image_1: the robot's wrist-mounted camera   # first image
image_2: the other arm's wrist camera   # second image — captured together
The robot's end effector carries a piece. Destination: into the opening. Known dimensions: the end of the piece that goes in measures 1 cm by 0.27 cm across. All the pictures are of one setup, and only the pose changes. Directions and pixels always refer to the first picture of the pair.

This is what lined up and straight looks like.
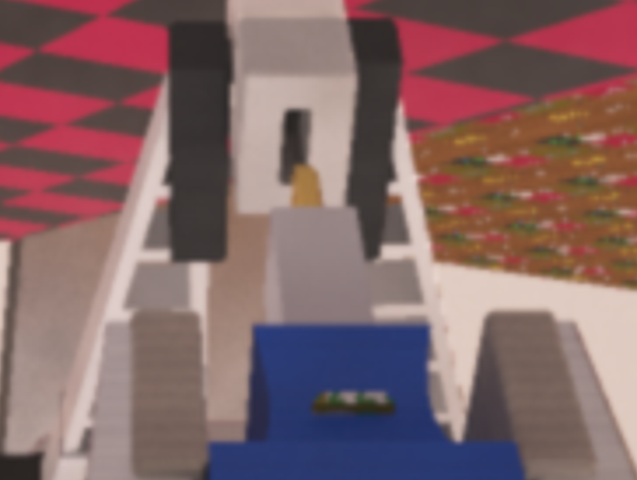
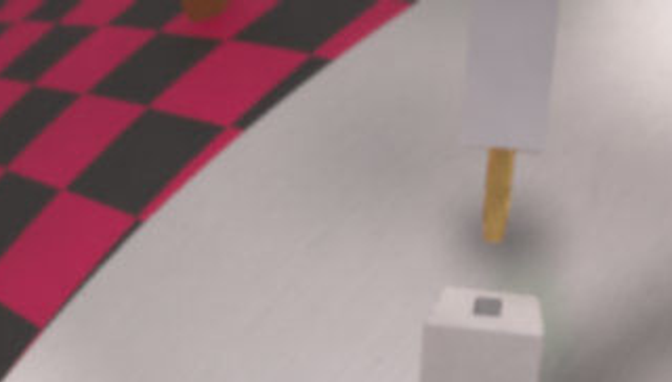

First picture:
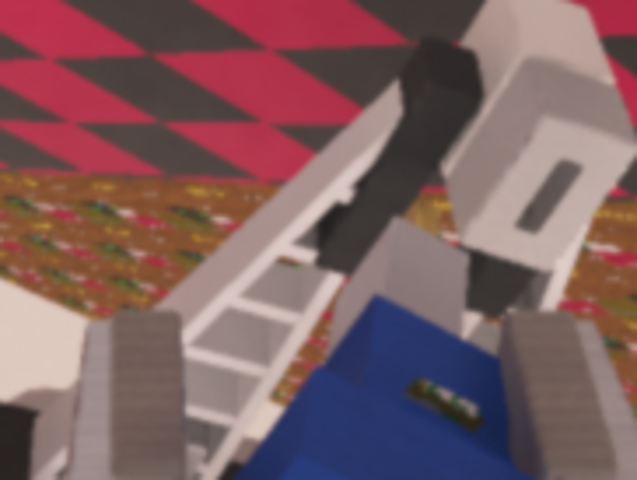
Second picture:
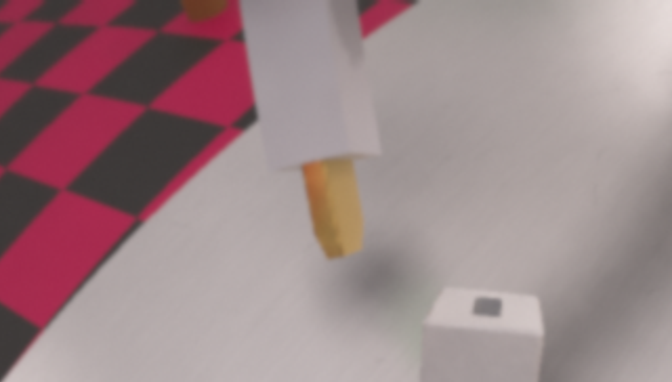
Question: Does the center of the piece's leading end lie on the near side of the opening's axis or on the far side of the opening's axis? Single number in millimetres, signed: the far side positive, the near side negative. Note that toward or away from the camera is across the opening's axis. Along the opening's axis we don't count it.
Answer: -5.8

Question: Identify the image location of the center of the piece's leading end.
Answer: (408, 224)

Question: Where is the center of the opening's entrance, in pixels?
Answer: (548, 197)

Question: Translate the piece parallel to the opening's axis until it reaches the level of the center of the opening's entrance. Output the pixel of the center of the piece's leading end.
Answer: (402, 192)
